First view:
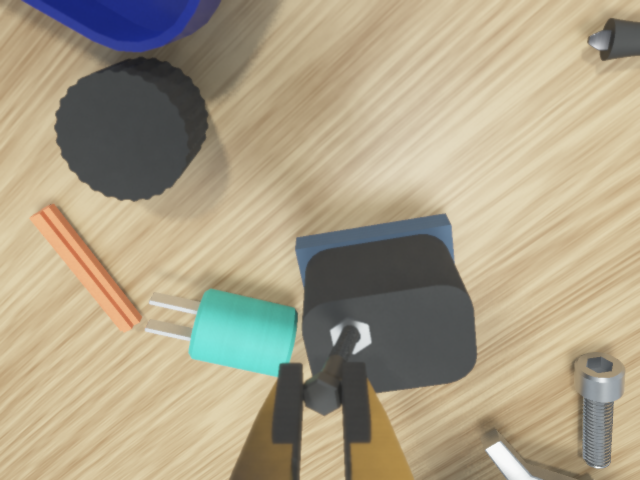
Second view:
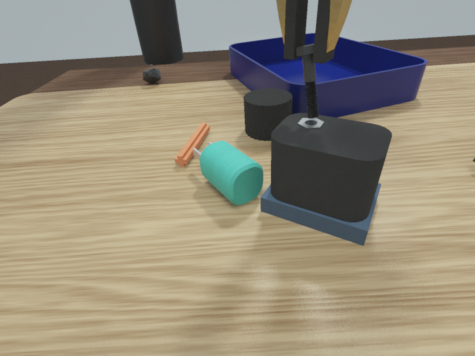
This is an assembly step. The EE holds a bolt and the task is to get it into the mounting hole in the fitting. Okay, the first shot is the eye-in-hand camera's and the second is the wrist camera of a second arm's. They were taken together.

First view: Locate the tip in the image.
[350, 333]
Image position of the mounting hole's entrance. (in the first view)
[350, 336]
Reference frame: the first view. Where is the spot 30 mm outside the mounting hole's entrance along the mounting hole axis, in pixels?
[355, 404]
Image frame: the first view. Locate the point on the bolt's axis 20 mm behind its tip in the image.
[335, 367]
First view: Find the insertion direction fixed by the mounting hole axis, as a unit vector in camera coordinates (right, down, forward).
[0.01, -0.43, 0.90]
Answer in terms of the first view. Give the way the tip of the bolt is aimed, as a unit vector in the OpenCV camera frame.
[0.27, -0.31, 0.91]
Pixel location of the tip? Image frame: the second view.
[313, 117]
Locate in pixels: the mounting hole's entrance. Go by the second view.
[310, 122]
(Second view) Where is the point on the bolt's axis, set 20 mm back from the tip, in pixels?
[309, 77]
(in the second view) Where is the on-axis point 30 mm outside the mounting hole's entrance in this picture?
[317, 62]
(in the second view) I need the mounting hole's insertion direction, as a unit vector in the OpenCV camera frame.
[0.06, 0.81, 0.59]
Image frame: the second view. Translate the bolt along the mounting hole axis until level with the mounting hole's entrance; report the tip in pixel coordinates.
[313, 120]
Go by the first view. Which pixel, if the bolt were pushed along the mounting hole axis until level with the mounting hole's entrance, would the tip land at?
[350, 329]
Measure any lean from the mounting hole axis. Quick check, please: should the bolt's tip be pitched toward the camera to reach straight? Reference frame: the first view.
Yes
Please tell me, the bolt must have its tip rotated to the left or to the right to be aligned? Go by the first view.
To the left.
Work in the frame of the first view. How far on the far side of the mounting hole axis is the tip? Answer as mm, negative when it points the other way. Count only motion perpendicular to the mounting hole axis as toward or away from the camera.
-2.6
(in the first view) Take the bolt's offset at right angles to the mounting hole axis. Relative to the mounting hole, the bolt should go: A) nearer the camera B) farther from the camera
B
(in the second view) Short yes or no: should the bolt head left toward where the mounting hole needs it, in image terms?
Yes
